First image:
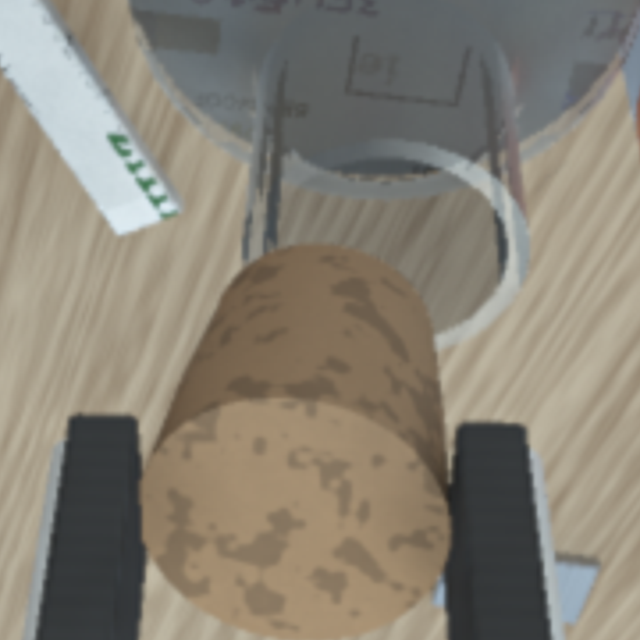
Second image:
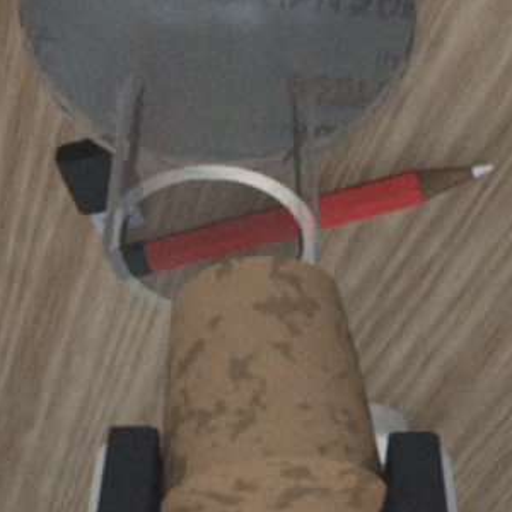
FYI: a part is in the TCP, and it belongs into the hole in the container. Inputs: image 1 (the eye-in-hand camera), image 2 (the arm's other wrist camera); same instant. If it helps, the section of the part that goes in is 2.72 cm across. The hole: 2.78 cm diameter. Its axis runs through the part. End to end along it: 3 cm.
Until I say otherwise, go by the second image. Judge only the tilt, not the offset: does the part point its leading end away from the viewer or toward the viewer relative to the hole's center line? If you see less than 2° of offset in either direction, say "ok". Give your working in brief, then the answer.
Leading end at [256, 304]
30 mm back along its center line: [274, 503]
If it were straight, that would be at [257, 486]
The difference has a component of 21.1 px away from the viewer
At about 4.34 px/mm, that's 21.1 / 4.34 = 4.9 mm
Its back end leans asin(4.9 / 30) = 9° that way, so its leading end points toward the viewer
=> Toward

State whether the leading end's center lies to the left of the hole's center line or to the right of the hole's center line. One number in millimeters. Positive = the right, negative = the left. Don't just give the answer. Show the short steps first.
Leading end at [256, 304], hole at [211, 246]
Gap along the axis ≈ 12.7 mm
Pushed straight in, it lands at [255, 240]
Its miss has a component of 44.1 px to the right
Scale that way ≈ 6.66 px/mm
Offset = 44.1 / 6.66 = 6.6 mm
=> 6.6

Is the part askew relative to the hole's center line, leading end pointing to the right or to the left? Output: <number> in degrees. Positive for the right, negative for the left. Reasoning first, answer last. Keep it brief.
Leading end at [256, 304]
30 mm back along its center line: [274, 503]
If it were straight, that would be at [257, 486]
The difference has a component of 17.8 px to the right
At about 7.98 px/mm, that's 17.8 / 7.98 = 2.2 mm
Its back end leans asin(2.2 / 30) = 4° that way, so its leading end points to the left
=> -4

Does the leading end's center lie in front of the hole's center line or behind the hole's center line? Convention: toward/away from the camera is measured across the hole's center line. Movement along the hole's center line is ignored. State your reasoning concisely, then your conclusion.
The second image: leading end at [256, 304], hole at [211, 246]
The first image: leading end at [323, 338], hole at [384, 255]
Let g be the gap along the axis, d the offset away from the second image's camera, and s the offset to the right in the second image
s ≈ 6.6 mm
In the second image it looks 8.0 mm out along the axis: 0.71 g + 0.7 d - 0.02 s = 8.0
In the first image it looks 9.0 mm out along the axis: 0.66 g - 0.75 d - 0.06 s = 9.0
Solving: g = 12.7 mm, d = -1.3 mm
=> In front
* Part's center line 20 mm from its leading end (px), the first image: [303, 455]
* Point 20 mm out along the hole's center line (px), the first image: [385, 381]
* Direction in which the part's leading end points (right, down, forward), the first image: [0.13, -0.48, 0.87]
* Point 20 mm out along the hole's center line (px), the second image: [208, 349]
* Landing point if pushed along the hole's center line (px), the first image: [326, 260]
